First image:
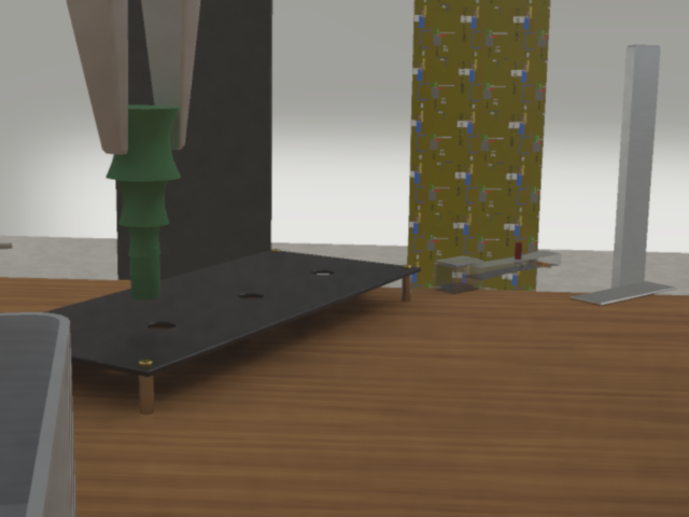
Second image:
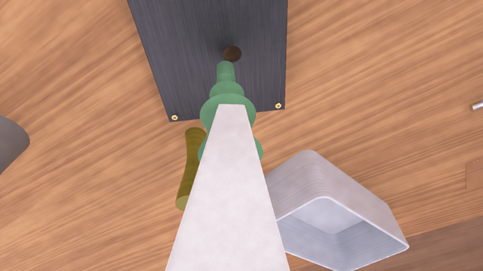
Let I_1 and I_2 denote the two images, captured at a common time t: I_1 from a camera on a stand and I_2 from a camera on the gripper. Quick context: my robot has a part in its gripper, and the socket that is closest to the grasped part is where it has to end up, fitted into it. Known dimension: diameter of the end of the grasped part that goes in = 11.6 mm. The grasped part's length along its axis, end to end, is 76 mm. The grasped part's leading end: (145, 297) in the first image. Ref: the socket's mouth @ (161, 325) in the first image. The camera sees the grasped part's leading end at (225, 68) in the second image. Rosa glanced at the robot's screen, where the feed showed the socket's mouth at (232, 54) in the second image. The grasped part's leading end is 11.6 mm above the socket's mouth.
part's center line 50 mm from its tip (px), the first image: (143, 173)
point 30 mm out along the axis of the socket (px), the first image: (160, 252)
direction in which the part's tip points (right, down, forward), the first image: [-0.02, 0.98, 0.19]
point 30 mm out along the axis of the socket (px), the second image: (234, 79)
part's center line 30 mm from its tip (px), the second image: (226, 95)
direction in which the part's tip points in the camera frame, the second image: [-0.07, -0.69, 0.72]
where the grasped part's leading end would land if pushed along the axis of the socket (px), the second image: (224, 59)
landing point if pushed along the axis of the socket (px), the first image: (146, 324)
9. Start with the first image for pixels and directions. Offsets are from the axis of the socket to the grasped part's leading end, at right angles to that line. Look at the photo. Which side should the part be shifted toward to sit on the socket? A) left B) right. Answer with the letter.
B
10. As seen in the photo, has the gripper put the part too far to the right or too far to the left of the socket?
It has put it too far to the left.
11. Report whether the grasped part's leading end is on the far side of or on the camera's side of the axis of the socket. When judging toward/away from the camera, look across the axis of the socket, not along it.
far side
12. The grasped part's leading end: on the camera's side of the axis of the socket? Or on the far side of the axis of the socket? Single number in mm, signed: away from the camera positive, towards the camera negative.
1.2
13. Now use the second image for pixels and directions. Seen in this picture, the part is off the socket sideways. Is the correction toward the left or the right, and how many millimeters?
Toward the right, 5.4 mm
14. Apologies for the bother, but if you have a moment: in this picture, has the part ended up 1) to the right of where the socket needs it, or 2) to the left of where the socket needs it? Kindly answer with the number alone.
2
